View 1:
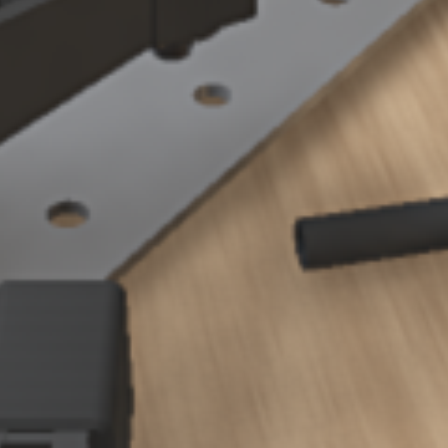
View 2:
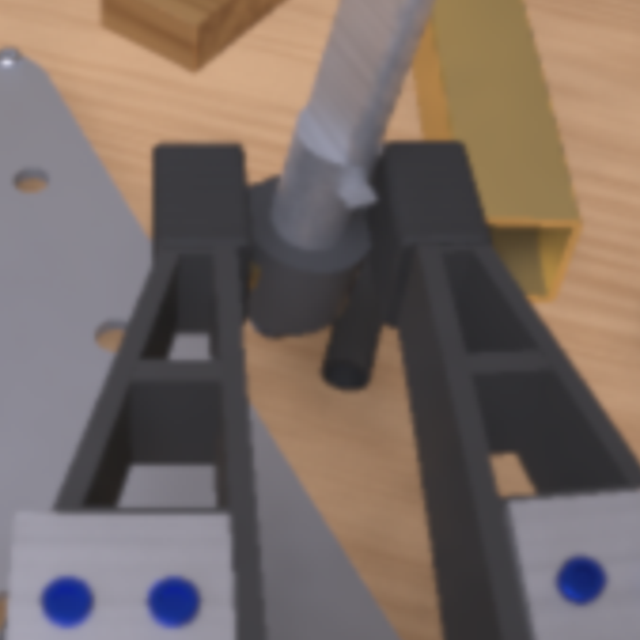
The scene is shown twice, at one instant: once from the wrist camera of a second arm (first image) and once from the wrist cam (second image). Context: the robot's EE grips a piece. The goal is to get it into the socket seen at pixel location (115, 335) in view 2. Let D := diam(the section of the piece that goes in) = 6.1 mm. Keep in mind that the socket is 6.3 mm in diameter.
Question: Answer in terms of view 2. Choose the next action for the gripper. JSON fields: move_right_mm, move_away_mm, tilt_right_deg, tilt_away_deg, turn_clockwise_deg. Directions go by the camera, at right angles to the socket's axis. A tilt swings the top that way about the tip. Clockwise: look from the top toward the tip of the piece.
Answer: {"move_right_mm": -21.2, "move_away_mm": 17.8, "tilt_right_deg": -8, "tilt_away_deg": 1, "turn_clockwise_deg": 0}
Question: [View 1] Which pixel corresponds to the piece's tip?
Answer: (171, 47)
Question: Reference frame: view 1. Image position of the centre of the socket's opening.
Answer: (212, 94)
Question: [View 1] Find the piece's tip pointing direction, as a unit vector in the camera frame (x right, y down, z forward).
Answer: [-0.08, 0.67, 0.74]
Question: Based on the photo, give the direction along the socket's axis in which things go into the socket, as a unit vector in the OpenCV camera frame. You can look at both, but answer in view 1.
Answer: [-0.03, 0.77, 0.64]
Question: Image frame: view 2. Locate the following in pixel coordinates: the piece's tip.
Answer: (272, 321)
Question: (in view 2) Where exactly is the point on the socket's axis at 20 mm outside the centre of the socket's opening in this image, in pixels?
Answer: (113, 246)
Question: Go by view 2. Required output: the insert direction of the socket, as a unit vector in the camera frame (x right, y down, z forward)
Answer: [0.00, 0.76, 0.65]
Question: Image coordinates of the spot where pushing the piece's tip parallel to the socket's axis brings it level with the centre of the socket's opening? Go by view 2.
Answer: (256, 440)
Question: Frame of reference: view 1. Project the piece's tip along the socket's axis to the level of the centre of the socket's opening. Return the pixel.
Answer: (171, 202)
